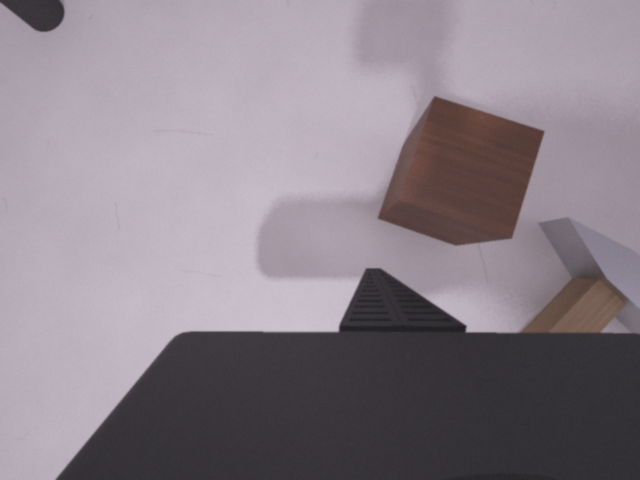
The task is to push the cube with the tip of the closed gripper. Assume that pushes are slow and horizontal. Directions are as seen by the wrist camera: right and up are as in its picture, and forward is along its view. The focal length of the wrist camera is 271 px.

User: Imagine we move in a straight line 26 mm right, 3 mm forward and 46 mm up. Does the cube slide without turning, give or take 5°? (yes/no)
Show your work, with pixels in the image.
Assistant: The push goes from (372, 282) to (415, 201).
In the image, it goes mostly up.
The center of mass is at (446, 182). Projected to the push's height, it's at (440, 186).
The push's line passes left of the center of mass.
Pushing up, left of the center of mass, turns it clockwise.
Answer: no

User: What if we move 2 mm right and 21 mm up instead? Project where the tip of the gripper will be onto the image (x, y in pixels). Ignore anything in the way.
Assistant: (376, 245)
